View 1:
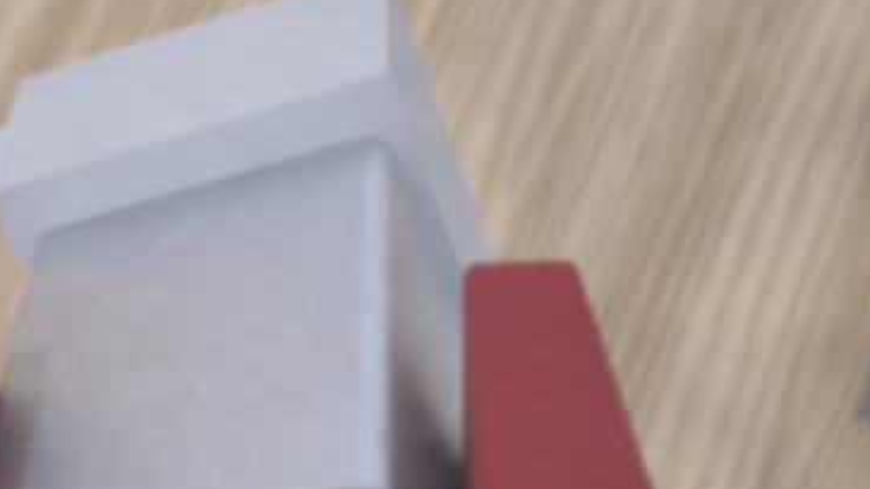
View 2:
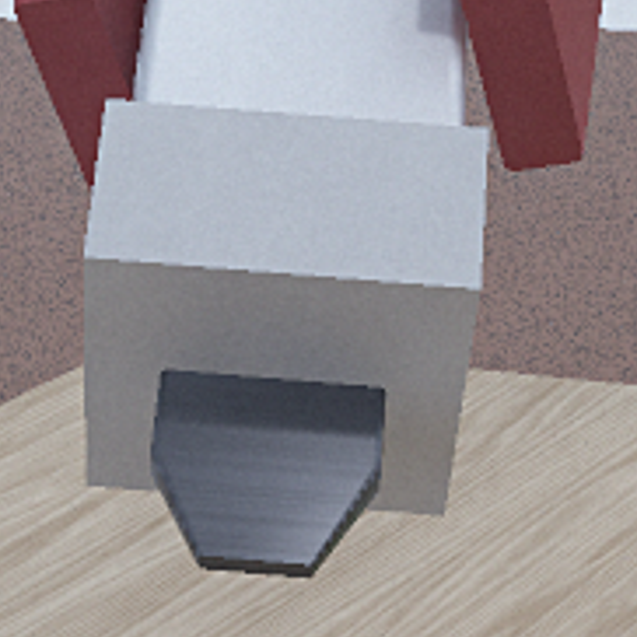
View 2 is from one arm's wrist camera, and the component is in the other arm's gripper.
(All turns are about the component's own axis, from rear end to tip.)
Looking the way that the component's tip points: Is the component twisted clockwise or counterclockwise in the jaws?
Counterclockwise
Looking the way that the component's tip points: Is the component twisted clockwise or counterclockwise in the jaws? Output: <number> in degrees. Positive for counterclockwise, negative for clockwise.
17.2
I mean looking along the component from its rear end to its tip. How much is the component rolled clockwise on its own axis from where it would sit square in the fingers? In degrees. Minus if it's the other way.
-17.2
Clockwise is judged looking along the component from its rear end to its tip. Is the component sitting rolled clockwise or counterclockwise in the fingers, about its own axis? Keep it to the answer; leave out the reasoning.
Counterclockwise
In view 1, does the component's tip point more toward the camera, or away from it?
Away
